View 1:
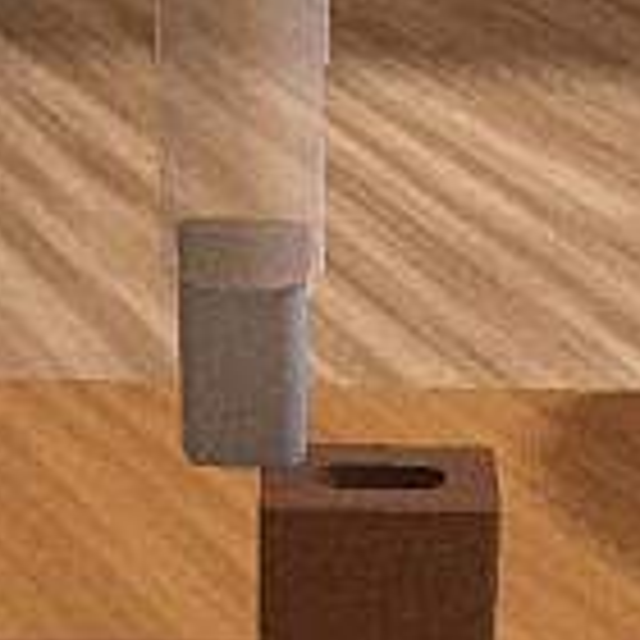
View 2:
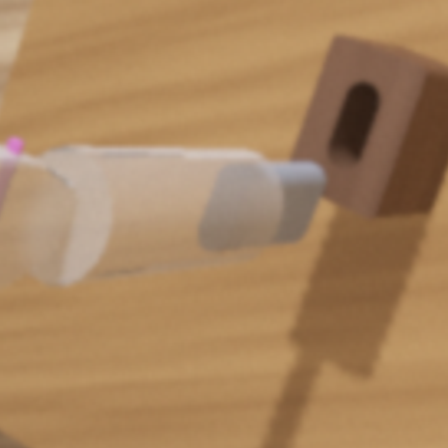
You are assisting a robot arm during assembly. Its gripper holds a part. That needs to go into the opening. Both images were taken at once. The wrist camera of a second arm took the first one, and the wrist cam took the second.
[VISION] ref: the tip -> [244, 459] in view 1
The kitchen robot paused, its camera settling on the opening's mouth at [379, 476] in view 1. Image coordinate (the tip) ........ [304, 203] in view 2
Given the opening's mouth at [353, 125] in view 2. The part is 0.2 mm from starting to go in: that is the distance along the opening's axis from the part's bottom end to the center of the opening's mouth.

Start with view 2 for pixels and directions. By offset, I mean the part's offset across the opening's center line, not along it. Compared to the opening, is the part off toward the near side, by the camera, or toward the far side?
Toward the far side, 5.9 mm.
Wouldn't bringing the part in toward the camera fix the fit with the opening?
Yes
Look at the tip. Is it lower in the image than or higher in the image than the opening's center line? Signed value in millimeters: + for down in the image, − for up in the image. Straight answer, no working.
8.5
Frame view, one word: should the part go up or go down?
up
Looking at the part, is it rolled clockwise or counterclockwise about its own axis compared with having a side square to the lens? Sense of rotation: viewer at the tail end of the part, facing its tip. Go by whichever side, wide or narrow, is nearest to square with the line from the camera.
clockwise
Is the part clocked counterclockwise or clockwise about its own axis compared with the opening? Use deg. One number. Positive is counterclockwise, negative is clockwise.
-2
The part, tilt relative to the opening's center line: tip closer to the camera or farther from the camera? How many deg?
0°
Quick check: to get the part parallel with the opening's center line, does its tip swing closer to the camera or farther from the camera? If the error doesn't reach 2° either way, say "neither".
neither
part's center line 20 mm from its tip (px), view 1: [242, 201]
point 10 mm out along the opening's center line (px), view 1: [382, 351]
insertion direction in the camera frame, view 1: [-0.05, 0.88, 0.47]
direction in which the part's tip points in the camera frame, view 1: [-0.05, 0.89, 0.46]
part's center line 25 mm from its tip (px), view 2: [186, 209]
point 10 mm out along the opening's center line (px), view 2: [314, 123]
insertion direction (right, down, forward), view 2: [0.46, 0.00, 0.89]
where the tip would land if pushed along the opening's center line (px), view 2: [305, 203]
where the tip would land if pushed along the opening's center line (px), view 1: [244, 461]
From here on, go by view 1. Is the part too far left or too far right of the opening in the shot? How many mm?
Left, 10.1 mm
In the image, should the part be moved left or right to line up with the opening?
Right
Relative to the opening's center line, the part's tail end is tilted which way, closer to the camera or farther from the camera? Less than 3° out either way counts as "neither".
neither
